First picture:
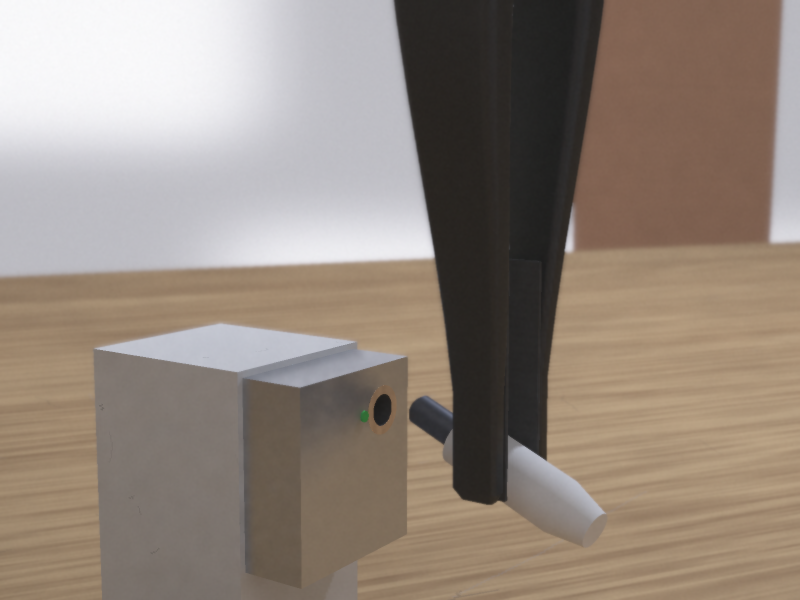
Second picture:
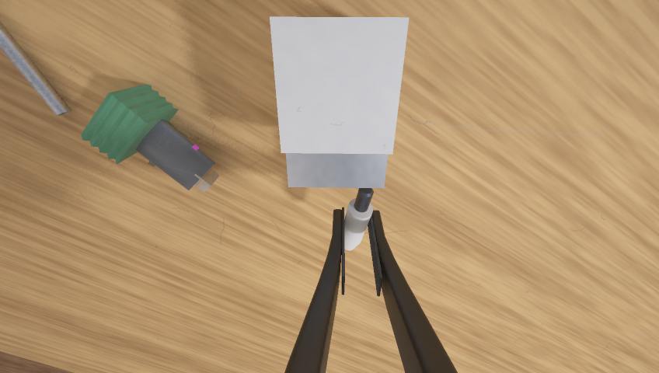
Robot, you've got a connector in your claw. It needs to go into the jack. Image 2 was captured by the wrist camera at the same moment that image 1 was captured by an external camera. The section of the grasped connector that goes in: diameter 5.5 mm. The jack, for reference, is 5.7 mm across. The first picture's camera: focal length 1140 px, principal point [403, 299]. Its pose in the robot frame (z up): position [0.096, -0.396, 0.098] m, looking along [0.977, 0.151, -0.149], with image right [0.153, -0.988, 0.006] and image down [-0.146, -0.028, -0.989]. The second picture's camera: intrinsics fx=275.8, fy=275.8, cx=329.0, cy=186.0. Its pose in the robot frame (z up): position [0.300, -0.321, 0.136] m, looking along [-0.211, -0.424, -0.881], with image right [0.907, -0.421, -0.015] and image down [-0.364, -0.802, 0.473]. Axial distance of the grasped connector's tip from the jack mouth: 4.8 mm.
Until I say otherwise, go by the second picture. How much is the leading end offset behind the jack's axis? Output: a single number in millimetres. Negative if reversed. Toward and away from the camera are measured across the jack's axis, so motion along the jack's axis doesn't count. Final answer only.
-0.1
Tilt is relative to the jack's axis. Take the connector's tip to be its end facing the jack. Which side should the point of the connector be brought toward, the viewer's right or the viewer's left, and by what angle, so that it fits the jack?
The viewer's left, 9°
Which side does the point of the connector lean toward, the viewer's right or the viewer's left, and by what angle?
The viewer's right, 9°
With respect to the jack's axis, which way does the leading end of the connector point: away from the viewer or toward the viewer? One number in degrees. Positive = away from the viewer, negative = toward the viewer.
-20
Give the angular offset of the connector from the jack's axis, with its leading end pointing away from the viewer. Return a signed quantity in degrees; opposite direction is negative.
-20
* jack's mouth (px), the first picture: [382, 409]
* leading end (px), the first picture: [416, 406]
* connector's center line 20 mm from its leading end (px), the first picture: [501, 465]
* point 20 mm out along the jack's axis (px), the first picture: [480, 426]
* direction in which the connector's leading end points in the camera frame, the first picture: [-0.71, -0.44, 0.55]
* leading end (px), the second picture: [366, 189]
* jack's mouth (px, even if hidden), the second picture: [357, 176]
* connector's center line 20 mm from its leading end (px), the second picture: [356, 220]
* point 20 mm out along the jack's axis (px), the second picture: [354, 223]
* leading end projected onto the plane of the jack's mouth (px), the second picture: [367, 177]
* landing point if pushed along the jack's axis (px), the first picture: [393, 403]
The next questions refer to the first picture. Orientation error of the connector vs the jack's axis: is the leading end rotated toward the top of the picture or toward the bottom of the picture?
up
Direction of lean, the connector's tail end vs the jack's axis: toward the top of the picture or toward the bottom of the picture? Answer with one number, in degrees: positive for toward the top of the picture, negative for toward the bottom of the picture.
-22
